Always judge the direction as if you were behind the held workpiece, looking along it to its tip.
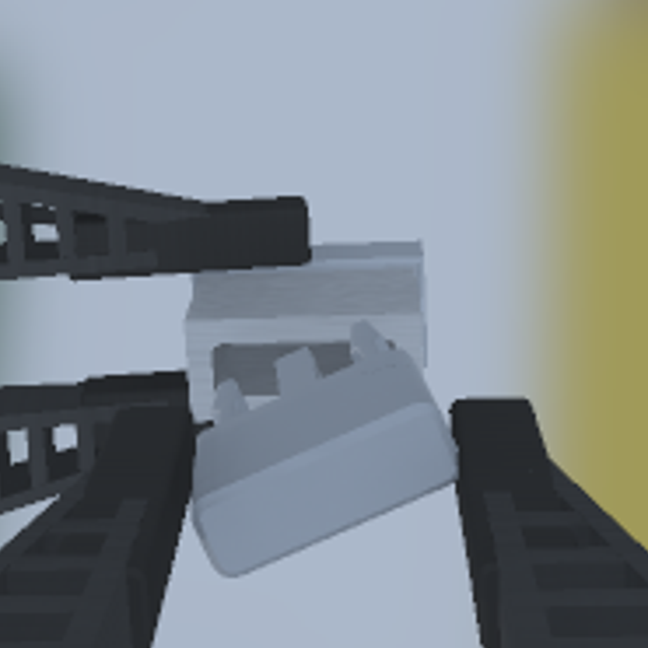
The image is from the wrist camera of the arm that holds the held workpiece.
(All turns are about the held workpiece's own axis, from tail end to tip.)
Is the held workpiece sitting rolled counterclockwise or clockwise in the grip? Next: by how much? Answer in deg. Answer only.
21° counterclockwise
